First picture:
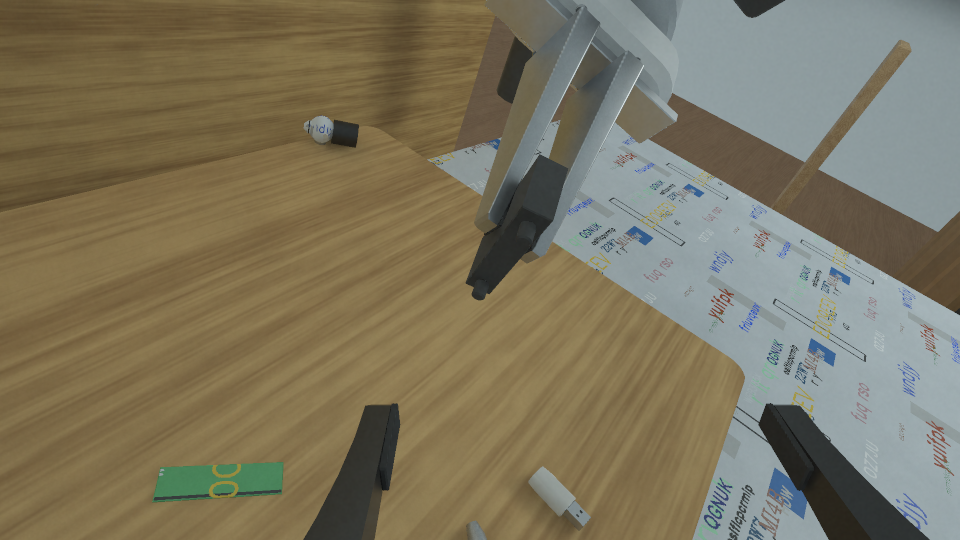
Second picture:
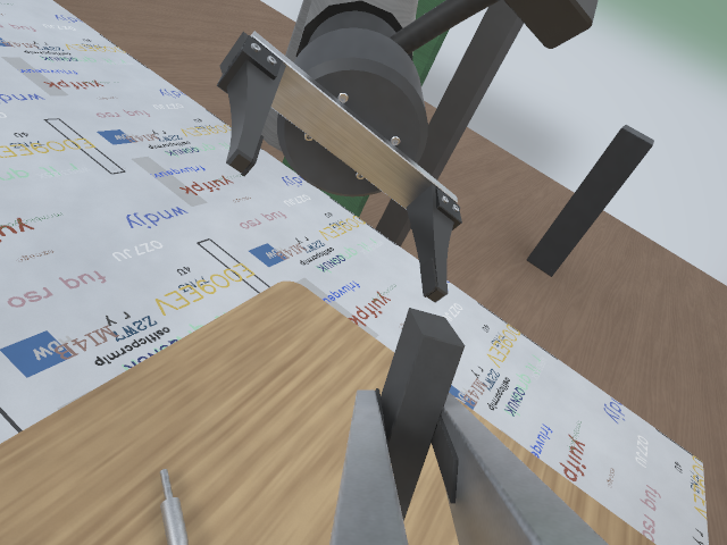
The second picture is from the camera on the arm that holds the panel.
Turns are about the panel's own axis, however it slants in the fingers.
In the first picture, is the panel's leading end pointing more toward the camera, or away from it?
Toward

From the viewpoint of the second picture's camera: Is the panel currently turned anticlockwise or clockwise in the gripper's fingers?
Clockwise

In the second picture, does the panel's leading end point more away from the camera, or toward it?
Away

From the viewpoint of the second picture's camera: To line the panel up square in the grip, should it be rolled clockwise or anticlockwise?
Anticlockwise

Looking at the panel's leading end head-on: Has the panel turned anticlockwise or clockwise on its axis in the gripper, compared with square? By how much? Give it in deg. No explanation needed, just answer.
Anticlockwise, 14.0°

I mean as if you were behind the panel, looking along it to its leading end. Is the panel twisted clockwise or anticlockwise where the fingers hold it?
Clockwise
